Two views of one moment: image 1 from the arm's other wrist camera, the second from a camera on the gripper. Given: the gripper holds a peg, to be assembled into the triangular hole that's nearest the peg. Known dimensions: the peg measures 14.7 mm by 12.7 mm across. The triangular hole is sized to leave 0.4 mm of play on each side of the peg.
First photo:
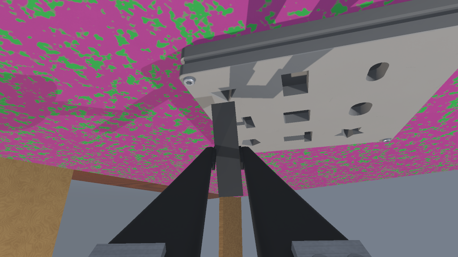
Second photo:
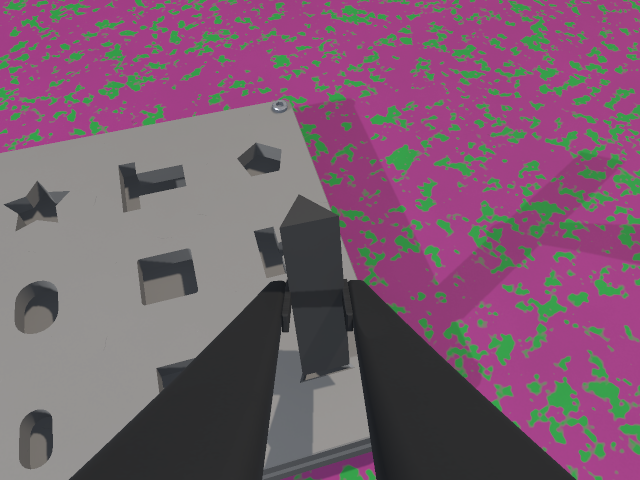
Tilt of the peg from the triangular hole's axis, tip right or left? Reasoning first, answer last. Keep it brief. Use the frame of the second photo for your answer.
Tip at (323, 359)
50 mm back along its center line: (307, 231)
If it were straight, that would be at (325, 277)
The difference has a component of 19.6 px left
At about 4.11 px/mm, that's 19.6 / 4.11 = 4.8 mm
Its tail end leans asin(4.8 / 50) = 6° that way, so its tip points right
Final answer: Right

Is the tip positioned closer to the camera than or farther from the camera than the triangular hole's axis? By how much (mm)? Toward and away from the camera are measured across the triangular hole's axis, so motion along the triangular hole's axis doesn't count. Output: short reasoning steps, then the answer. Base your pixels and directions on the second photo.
The second photo: tip at (323, 359), triangular hole at (322, 360)
The first photo: tip at (224, 103), triangular hole at (224, 95)
Let g be the gap along the axis, d the offset away from the second photo's camera, and s the offset to the right in the second photo
s ≈ 0.0 mm
In the second photo it looks 0.2 mm out along the axis: 0.37 g + 0.93 d = 0.2
In the first photo it looks 5.4 mm out along the axis: 0.85 g + 0.52 d - 0.01 s = 5.4
Solving: g = 8.2 mm, d = -3.1 mm
Final answer: 3.1 mm closer

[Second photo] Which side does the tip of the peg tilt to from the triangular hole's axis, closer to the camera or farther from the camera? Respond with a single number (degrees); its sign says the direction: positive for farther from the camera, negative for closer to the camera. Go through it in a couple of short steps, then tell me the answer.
If it were straight, the peg would be seen about 22° from end-on
It's seen about 40° from end-on
Its tail end leans 40 - 22 = 18° farther from the camera, so its tip points closer to the camera
Final answer: -18
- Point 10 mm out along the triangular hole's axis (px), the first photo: (224, 108)
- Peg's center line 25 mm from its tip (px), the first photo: (227, 143)
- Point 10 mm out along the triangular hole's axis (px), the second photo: (323, 347)
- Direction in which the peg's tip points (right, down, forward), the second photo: [0.08, 0.78, 0.62]
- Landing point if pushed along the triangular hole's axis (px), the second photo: (322, 369)
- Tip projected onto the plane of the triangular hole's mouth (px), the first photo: (224, 92)

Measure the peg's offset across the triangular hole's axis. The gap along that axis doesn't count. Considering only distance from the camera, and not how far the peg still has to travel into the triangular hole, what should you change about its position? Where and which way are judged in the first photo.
Move it farther from the camera

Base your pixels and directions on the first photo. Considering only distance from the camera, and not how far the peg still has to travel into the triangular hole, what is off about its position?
It is too close to the camera

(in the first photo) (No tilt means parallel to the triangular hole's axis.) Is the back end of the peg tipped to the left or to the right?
right

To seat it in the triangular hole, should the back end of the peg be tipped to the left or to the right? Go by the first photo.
left
